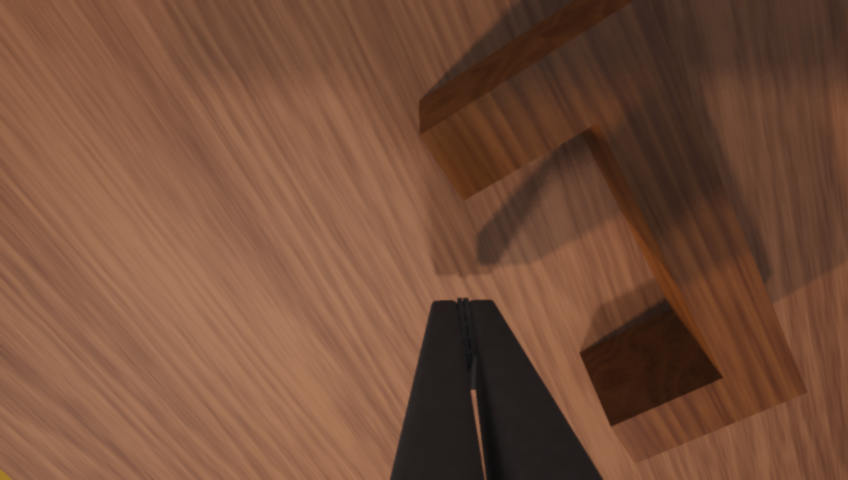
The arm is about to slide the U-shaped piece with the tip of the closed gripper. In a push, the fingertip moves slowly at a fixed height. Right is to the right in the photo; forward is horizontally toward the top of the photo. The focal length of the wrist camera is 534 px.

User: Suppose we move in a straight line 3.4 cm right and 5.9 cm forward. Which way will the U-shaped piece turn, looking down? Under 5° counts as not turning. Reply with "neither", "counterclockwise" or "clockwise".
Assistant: clockwise

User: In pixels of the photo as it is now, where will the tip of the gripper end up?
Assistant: (651, 54)

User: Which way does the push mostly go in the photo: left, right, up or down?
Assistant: up
